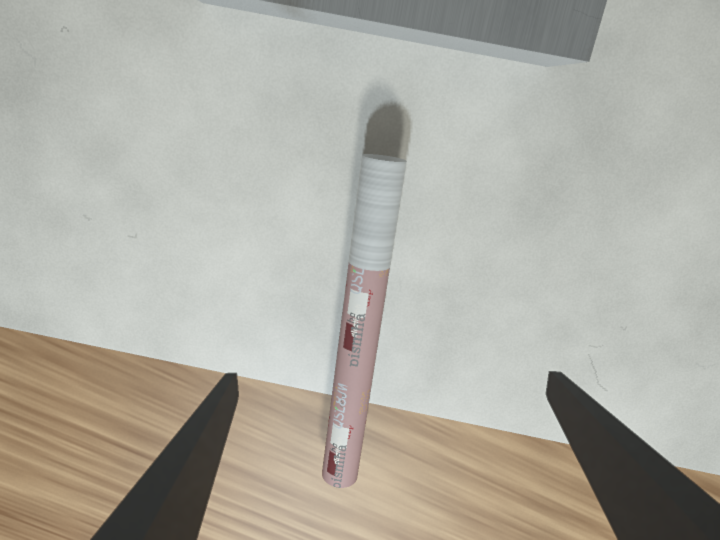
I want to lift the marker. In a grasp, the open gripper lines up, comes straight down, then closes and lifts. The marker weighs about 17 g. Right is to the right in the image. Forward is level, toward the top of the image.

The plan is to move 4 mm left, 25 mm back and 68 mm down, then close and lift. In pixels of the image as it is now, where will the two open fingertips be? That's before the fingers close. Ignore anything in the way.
(268, 345) and (466, 344)

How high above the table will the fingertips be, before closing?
15 mm

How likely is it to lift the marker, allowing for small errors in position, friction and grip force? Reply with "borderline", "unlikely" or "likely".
unlikely

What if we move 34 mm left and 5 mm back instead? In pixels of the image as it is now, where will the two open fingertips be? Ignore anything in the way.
(105, 401) and (412, 399)

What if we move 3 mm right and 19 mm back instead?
(253, 447) and (548, 446)
